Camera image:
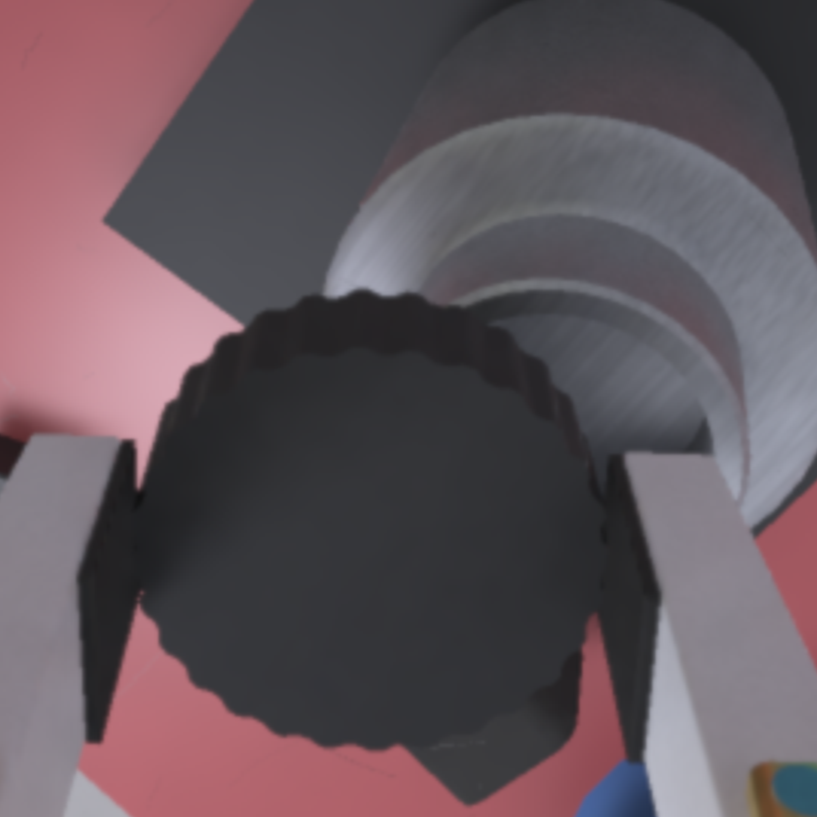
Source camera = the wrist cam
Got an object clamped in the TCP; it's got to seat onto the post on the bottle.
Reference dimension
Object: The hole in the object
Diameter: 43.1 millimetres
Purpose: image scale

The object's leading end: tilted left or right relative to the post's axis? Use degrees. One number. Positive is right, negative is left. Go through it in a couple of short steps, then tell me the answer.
Leading end at (370, 488)
10 mm back along its center line: (368, 546)
If it were straight, that would be at (350, 544)
The difference has a component of 18.3 px right
At about 9.97 px/mm, that's 18.3 / 9.97 = 1.8 mm
Its tail end leans asin(1.8 / 10) = 10° that way, so its leading end points left
Answer: -10
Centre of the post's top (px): (555, 453)
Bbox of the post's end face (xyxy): [378, 289, 742, 605]
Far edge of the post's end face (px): (516, 597)
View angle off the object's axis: 34 deg
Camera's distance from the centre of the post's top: 16.5 cm
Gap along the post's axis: 11.7 mm
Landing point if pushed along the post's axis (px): (390, 431)
